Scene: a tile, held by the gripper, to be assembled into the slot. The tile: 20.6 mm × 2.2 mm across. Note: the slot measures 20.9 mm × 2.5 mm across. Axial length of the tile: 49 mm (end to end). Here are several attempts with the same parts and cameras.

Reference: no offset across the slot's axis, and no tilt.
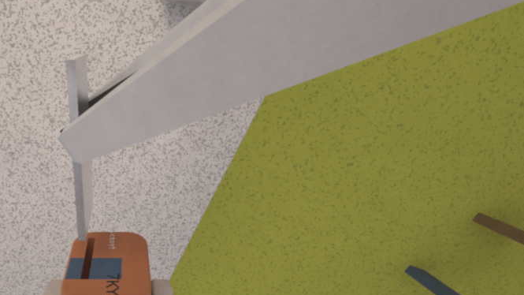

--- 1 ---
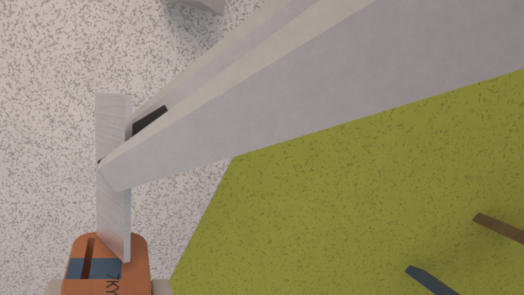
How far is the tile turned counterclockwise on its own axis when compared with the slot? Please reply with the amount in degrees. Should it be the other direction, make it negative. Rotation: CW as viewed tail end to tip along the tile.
28
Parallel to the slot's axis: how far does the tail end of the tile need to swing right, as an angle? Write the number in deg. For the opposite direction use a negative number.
-2
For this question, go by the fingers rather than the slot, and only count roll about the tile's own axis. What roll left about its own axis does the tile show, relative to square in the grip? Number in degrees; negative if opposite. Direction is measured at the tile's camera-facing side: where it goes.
-28
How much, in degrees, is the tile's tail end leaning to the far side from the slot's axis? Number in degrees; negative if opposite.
8
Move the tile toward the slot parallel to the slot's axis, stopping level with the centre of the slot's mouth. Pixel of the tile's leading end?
[112, 256]
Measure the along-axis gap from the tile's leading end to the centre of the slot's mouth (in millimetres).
3.6 mm

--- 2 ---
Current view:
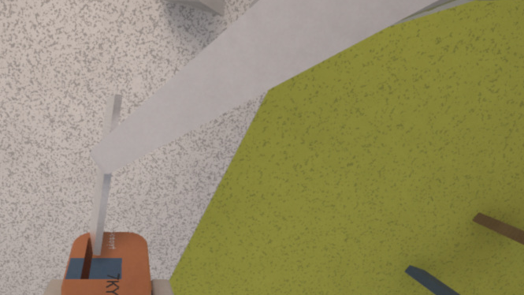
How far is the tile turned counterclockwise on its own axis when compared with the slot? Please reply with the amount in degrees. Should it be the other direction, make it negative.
9
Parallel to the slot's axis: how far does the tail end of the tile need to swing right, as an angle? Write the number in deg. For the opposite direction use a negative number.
-10
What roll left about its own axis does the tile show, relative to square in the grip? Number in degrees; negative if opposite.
-10
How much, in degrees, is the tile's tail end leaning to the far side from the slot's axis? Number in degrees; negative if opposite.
13
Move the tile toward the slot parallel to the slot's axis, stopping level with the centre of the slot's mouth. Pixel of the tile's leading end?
[94, 248]
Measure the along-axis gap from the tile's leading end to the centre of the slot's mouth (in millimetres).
2.5 mm

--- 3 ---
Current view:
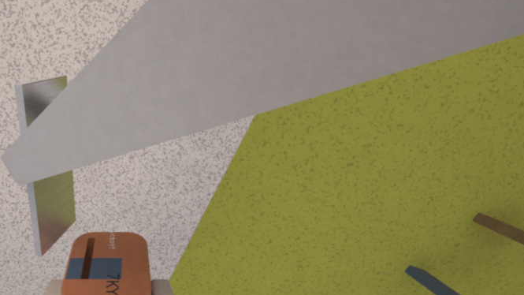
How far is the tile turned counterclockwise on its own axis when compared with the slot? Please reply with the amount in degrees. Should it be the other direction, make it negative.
-20
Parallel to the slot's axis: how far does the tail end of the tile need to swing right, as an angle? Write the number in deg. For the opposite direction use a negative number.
0
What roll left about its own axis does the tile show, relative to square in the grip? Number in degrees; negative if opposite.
0
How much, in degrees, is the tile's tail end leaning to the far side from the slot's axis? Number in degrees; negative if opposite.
0
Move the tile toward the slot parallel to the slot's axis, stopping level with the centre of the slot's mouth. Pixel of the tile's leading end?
[59, 256]
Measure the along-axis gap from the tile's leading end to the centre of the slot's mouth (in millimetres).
7.8 mm

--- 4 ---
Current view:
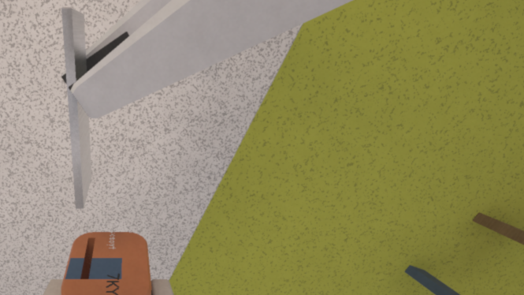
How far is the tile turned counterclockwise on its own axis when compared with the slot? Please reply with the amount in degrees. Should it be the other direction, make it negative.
0
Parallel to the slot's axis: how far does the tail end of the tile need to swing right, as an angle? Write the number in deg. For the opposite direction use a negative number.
0
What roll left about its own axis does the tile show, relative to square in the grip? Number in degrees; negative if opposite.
15
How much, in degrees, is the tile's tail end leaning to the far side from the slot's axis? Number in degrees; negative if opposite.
0
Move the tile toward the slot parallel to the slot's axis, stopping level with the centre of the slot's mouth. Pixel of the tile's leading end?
[88, 256]
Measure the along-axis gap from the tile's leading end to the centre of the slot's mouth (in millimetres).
23.9 mm

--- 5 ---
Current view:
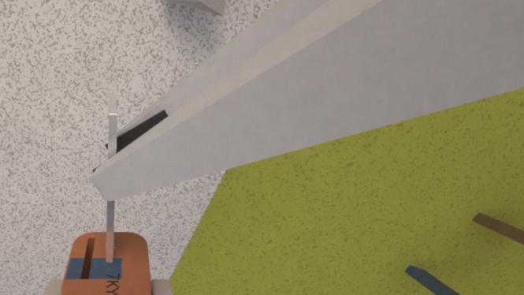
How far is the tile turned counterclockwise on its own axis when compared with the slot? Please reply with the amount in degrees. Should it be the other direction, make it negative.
3
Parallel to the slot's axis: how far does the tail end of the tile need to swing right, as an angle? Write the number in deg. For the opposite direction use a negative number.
-2
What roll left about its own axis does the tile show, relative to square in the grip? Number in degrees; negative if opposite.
-8
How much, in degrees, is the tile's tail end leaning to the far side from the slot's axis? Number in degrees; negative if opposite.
-4
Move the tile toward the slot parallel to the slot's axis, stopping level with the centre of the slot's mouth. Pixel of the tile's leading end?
[109, 243]
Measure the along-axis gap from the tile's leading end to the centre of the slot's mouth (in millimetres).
0.8 mm

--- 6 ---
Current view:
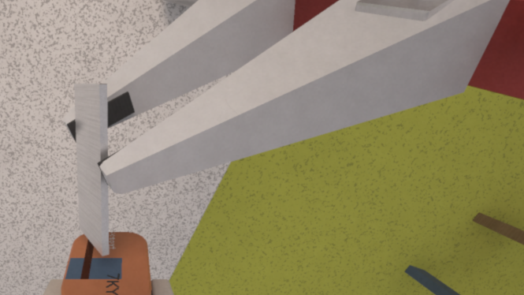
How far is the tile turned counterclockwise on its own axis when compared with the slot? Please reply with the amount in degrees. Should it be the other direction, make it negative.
27
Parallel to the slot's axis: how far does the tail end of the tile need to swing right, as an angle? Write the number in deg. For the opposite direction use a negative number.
-1
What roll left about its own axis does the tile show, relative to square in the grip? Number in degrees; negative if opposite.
2
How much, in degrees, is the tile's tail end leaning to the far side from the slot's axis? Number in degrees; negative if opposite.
8
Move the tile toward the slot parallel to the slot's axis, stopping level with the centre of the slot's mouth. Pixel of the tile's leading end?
[93, 256]
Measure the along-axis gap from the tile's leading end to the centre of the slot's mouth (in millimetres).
6.3 mm

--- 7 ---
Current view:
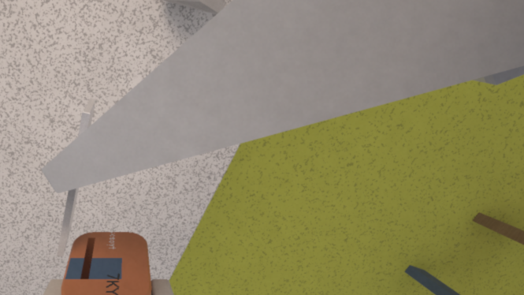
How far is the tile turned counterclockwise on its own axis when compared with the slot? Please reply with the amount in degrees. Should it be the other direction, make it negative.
1
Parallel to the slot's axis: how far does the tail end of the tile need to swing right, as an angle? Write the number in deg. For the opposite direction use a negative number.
-13
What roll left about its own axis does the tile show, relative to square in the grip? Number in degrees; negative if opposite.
-22
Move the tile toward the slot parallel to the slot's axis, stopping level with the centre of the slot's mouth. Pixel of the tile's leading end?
[65, 238]
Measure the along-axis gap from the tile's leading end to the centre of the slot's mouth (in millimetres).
0.4 mm
